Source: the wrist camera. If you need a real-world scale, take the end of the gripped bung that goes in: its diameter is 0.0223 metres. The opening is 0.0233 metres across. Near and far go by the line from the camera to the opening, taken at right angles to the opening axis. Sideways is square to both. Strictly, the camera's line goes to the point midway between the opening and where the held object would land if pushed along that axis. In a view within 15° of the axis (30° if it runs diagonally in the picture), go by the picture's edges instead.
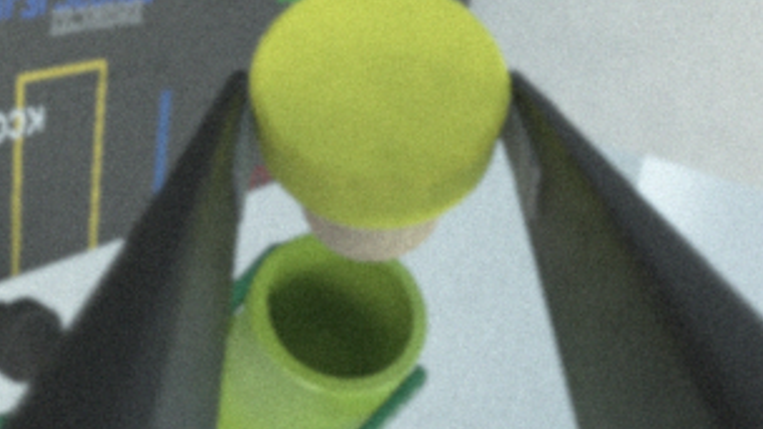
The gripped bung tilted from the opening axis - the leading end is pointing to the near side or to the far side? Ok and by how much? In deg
far side, 9.6 degrees
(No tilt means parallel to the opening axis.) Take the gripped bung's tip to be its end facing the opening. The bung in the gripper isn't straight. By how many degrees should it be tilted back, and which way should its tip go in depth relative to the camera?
9.6°, tip toward the camera
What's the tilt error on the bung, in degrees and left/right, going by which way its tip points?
11.2° right
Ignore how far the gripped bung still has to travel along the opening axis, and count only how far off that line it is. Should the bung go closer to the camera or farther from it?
Closer
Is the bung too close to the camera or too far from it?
Too far
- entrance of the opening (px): (341, 308)
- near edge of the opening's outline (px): (307, 368)
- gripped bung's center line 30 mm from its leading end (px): (380, 78)
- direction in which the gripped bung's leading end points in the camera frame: [-0.02, 0.59, 0.81]
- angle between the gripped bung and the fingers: 57.1 degrees
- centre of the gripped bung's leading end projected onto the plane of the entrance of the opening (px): (344, 247)
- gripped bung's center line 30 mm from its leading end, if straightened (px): (440, 71)
